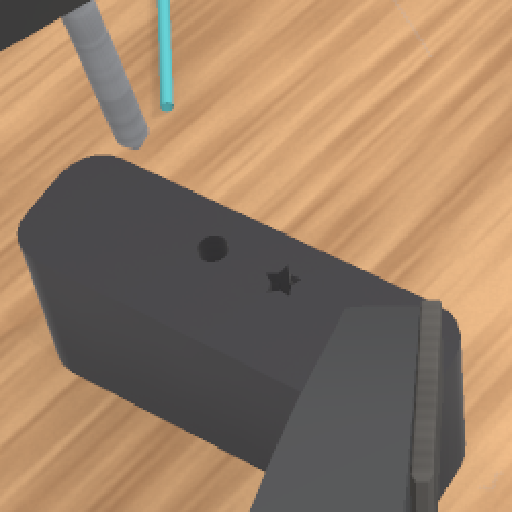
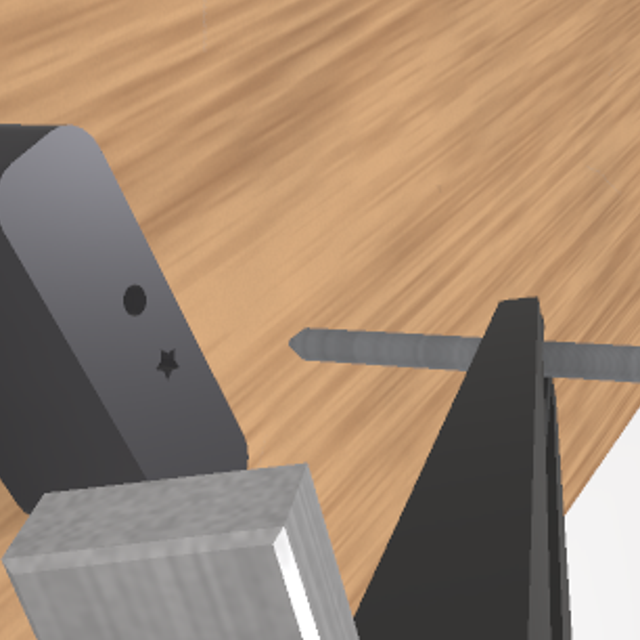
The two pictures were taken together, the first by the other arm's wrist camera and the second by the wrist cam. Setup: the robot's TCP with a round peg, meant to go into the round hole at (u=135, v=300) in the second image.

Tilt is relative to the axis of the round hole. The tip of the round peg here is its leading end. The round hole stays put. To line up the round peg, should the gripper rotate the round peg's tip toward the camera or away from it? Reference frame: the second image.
Rotate the tip 5.9° toward the camera.

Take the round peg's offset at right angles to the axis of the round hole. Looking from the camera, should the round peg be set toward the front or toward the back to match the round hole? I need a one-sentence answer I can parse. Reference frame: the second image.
It should be set toward the back.

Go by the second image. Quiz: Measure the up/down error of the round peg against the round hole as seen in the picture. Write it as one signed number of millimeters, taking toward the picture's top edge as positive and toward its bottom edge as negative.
-5.2 mm

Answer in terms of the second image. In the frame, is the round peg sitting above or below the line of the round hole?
Below

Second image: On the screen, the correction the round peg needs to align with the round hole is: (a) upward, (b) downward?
(a) upward
